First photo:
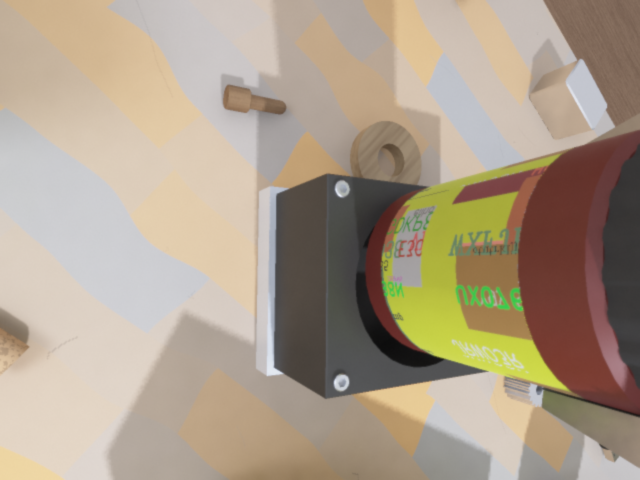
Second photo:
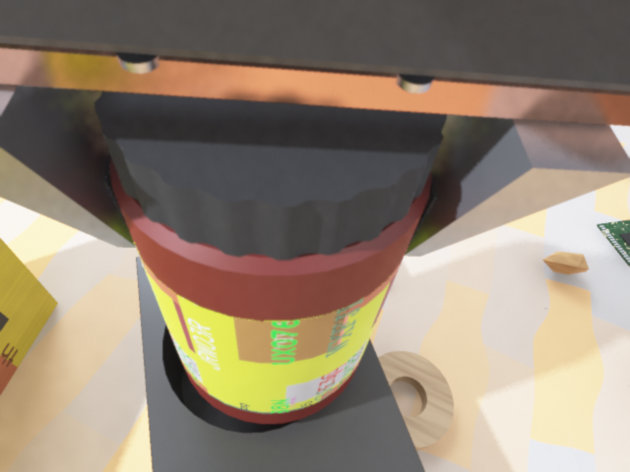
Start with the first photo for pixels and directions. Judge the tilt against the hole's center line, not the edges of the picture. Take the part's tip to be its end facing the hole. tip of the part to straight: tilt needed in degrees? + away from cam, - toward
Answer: -4°
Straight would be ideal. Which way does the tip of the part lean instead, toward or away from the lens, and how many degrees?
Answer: Away from the lens, 4°
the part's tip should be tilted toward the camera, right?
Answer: yes
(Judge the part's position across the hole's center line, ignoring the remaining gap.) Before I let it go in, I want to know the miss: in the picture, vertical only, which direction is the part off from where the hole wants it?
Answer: Up
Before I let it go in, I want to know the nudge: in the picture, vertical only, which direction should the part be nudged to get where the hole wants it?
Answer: Down
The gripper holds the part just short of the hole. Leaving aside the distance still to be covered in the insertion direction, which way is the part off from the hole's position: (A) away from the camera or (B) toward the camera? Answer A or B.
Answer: A
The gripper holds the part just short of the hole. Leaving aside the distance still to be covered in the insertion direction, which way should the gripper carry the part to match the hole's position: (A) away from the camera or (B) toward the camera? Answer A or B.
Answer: B
